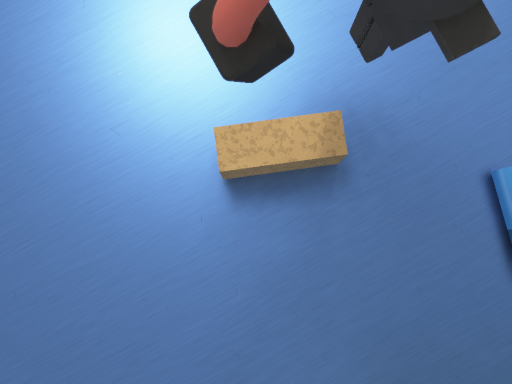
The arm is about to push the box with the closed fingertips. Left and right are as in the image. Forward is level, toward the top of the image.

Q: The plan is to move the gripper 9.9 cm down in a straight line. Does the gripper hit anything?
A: Yes
